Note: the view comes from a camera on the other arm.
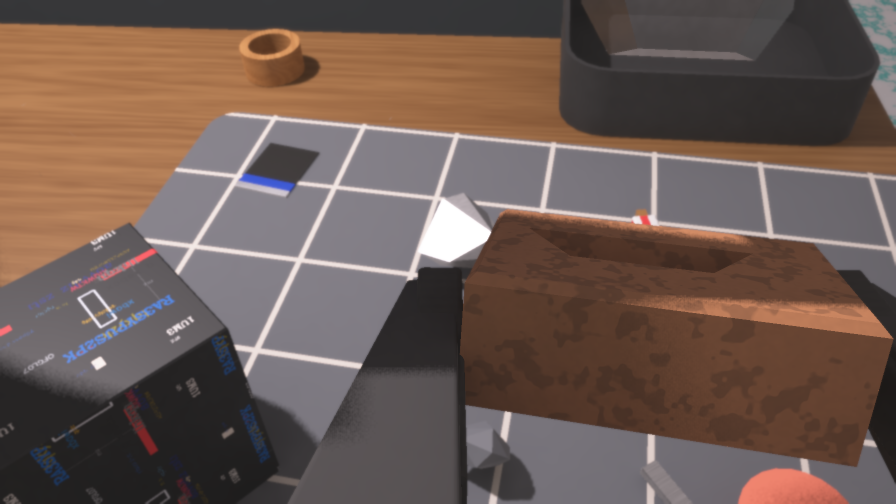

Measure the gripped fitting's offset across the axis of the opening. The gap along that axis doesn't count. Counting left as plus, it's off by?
-2 mm

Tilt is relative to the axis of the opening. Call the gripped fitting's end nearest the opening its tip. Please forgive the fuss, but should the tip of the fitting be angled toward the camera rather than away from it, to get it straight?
No

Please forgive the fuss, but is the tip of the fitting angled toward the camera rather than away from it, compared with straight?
Yes

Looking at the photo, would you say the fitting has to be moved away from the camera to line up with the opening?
No

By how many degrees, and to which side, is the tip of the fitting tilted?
3° to the right

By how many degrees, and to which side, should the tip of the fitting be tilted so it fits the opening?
3° to the left
